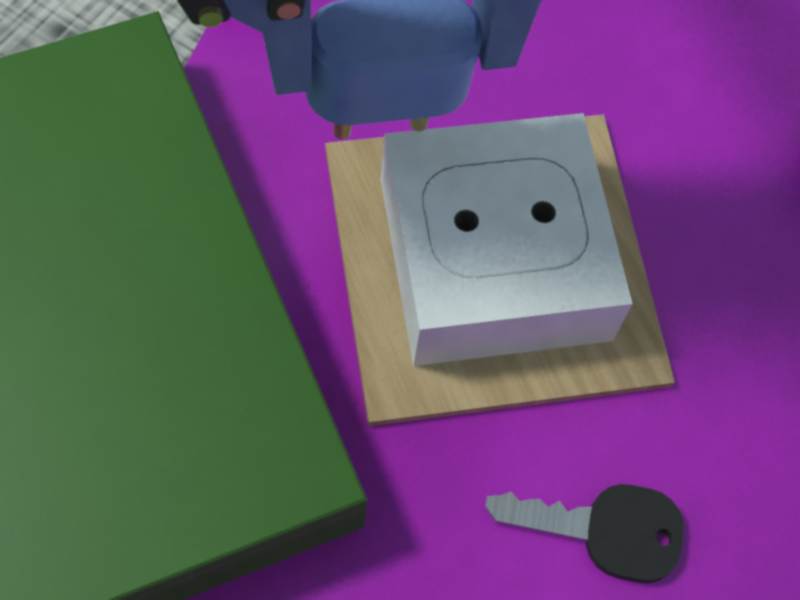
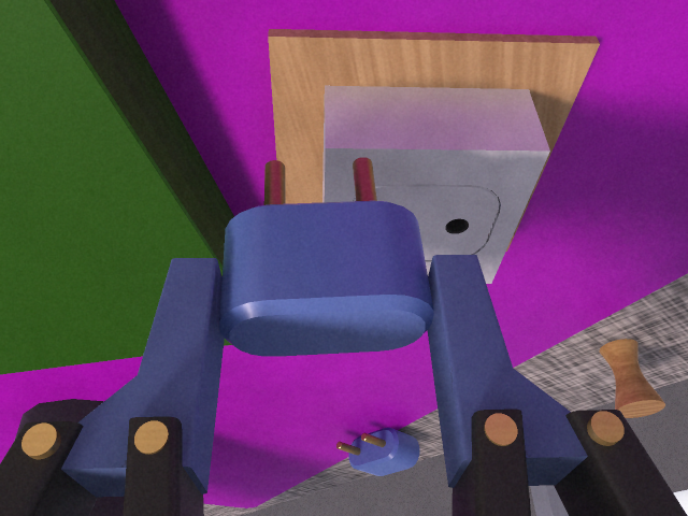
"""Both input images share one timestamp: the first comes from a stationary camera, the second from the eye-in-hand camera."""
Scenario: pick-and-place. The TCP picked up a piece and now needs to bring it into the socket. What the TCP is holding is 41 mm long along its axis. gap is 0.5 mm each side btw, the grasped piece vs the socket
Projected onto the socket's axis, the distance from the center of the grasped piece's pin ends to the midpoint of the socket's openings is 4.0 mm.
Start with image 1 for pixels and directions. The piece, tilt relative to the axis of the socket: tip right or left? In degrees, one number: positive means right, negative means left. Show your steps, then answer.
Tip at (380, 128)
30 mm back along its center line: (391, 58)
If it were straight, that would be at (386, 55)
The difference has a component of 6.2 px right
At about 4.5 px/mm, that's 6.2 / 4.5 = 1.4 mm
Its tail end leans asin(1.4 / 30) = 3° that way, so its tip points left
Answer: -3
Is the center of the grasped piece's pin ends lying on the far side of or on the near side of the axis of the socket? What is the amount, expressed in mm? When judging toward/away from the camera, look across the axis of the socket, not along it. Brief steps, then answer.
Image 1: tip at (380, 128), socket at (505, 216)
Image 2: tip at (318, 164), socket at (420, 226)
Let g be the gap along the axis, d the offset away from image 1's camera, and s the offset to the right in image 1
s ≈ -33.4 mm
In image 1 it looks 12.6 mm out along the axis: 0.5 g + 0.86 d + 0.09 s = 12.6
In image 2 it looks -16.6 mm out along the axis: 0.78 g - 0.54 d + 0.33 s = -16.6
Solving: g = 3.9 mm, d = 15.9 mm
Answer: far side, 15.9 mm
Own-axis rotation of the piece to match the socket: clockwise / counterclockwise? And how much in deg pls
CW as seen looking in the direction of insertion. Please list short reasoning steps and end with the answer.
Across its tip, its midline runs from (333, 133) to (426, 124)
Matched to the socket, that would run from (332, 132) to (426, 125)
So it's rolled about 1° counterclockwise
Answer: clockwise, 1°
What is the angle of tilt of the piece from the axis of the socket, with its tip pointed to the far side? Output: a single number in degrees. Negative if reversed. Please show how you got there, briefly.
Tip at (380, 128)
30 mm back along its center line: (391, 58)
If it were straight, that would be at (386, 55)
The difference has a component of 2.0 px to the near side
At about 3.71 px/mm, that's 2.0 / 3.71 = 0.5 mm
Its tail end leans asin(0.5 / 30) = 1° that way, so its tip points to the far side
Answer: 1
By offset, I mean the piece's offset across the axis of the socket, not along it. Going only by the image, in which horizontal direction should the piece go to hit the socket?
Rightward
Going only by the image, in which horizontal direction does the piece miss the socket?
Leftward
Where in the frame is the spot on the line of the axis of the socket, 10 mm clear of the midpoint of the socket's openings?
(510, 195)
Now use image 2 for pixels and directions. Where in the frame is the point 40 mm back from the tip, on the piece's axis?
(327, 327)
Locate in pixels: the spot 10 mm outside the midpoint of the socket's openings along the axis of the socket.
(425, 257)
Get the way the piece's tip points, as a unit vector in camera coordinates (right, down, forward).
[-0.07, -0.82, 0.57]
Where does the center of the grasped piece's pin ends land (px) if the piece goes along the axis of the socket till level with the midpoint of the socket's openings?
(318, 151)
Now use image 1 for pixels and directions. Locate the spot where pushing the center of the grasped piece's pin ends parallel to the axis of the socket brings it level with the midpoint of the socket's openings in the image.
(379, 137)
